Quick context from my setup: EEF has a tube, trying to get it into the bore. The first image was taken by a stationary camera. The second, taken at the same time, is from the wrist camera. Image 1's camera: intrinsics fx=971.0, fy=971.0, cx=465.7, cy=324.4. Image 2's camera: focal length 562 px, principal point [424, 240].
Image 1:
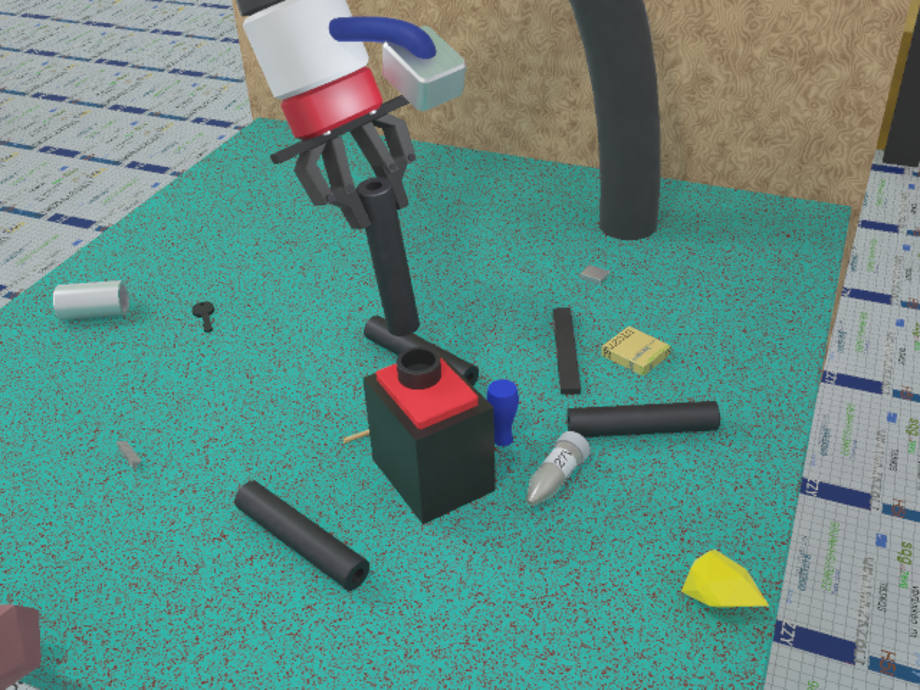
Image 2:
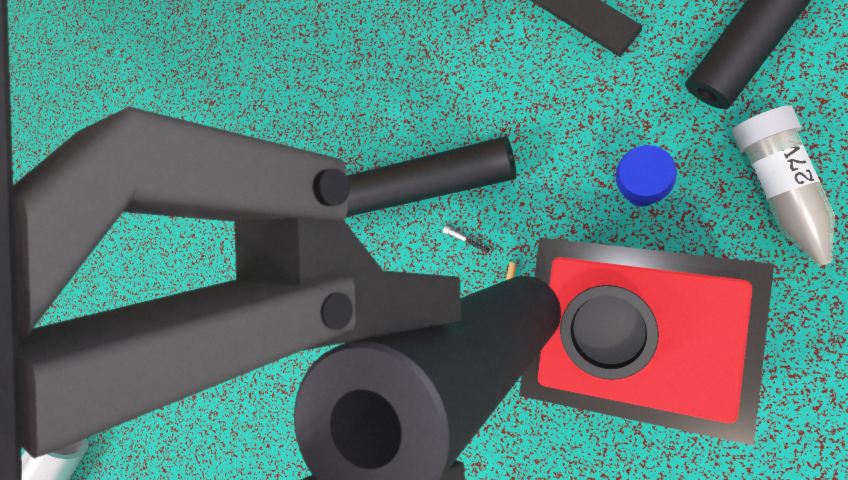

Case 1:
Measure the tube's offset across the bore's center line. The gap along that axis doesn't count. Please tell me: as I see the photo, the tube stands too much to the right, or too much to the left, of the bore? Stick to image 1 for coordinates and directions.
Too much to the left
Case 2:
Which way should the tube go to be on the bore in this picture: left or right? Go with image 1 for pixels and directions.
right
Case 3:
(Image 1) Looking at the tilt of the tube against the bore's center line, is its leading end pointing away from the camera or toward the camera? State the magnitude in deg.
away, 2°
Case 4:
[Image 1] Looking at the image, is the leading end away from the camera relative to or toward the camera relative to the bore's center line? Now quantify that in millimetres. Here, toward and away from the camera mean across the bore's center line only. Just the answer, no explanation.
away, 25 mm
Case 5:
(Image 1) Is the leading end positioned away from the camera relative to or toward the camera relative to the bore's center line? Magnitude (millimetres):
away, 25 mm
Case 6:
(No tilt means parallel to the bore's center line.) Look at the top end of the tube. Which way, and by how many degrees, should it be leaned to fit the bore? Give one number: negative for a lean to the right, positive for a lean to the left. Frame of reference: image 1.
-5°
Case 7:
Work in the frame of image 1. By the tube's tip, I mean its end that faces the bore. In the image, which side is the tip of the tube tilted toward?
Right
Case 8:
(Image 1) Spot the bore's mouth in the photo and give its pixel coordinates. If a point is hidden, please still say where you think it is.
[418, 359]
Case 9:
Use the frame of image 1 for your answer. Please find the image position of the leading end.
[403, 325]
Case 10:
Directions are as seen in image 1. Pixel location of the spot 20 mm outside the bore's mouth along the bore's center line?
[416, 336]
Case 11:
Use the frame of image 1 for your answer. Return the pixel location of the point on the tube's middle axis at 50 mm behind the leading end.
[391, 268]
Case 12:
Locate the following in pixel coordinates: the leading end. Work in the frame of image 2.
[524, 311]
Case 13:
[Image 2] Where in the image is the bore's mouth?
[608, 332]
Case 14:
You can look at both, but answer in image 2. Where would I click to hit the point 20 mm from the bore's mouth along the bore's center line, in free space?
[606, 337]
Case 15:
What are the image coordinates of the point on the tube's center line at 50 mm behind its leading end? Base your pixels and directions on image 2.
[485, 340]
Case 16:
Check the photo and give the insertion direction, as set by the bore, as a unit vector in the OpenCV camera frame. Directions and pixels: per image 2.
[0.33, 0.08, 0.94]
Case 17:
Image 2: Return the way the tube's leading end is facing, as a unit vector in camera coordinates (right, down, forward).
[0.35, -0.02, 0.94]
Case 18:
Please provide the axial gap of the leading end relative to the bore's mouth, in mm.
12 mm
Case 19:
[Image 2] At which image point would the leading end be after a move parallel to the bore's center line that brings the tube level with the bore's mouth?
[530, 309]
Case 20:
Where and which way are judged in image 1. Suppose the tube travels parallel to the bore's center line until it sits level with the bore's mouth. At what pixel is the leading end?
[404, 339]
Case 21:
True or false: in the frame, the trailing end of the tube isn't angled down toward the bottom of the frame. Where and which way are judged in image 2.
False
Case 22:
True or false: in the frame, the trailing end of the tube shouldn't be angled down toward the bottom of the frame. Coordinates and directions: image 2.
True
